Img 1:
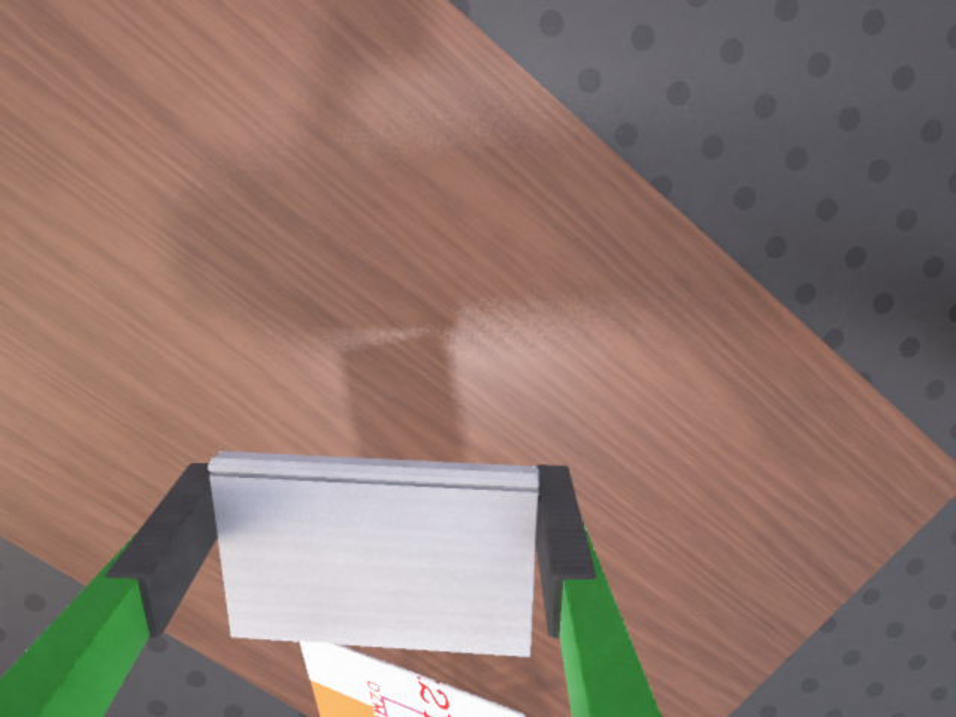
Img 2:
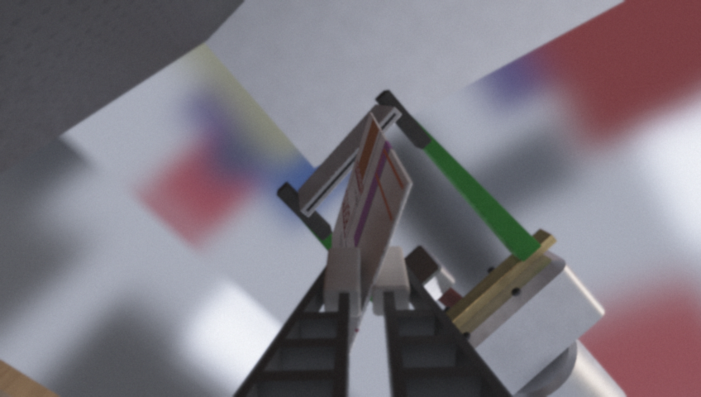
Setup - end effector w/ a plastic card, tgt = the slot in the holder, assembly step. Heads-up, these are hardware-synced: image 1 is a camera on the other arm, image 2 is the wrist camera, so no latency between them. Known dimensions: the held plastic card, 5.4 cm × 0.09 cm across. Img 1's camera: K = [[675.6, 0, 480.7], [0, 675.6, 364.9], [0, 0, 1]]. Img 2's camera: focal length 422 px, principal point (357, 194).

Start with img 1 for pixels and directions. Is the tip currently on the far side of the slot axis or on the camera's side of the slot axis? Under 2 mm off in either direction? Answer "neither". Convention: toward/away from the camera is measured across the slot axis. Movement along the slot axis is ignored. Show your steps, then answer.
Img 1: tip at (398, 668), slot at (380, 639)
Img 2: tip at (351, 176), slot at (350, 162)
Let g be the gap along the axis, d the offset away from img 1's camera, and s the offset to the right in img 1
s ≈ 3.2 mm
In img 1 it looks 5.4 mm out along the axis: 0.75 g - 0.66 d + 0.01 s = 5.4
In img 2 it looks 4.2 mm out along the axis: 0.22 g - 0.97 d - 0.13 s = 4.2
Solving: g = 3.7 mm, d = -3.9 mm
Answer: Camera's side

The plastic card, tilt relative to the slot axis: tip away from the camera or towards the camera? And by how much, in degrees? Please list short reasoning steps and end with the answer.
Tip at (398, 668)
10 mm back along its center line: (407, 708)
If it were straight, that would be at (399, 708)
The difference has a component of 1.3 px towards the camera
At about 4.12 px/mm, that's 1.3 / 4.12 = 0.3 mm
Its tail end leans asin(0.3 / 10) = 2° that way, so its tip points away from the camera
Answer: Away, 2°

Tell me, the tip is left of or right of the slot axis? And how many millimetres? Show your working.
Tip at (398, 668), slot at (380, 639)
Gap along the axis ≈ 3.7 mm
Pushed straight in, it lands at (398, 652)
Its miss has a component of 16.8 px right
Scale that way ≈ 5.29 px/mm
Offset = 16.8 / 5.29 = 3.2 mm
Answer: Right, 3.2 mm

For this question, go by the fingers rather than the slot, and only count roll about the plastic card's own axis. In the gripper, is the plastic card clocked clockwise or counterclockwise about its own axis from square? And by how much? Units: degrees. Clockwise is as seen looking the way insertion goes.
Clockwise, 19°

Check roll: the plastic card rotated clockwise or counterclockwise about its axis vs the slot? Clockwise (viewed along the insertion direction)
Counterclockwise

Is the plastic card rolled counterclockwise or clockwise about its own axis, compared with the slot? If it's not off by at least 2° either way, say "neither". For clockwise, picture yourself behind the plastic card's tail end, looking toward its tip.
Counterclockwise

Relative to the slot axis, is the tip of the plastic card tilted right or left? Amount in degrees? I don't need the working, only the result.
Left, 8°

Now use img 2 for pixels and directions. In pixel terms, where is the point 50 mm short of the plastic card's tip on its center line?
(358, 227)

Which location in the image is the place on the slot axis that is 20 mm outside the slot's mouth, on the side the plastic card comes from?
(358, 171)

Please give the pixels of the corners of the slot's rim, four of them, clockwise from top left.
(392, 114), (395, 116), (309, 210), (307, 208)

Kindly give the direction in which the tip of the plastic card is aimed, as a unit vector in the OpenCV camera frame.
[-0.06, -0.34, 0.94]

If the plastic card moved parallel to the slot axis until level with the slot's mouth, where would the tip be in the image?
(349, 174)
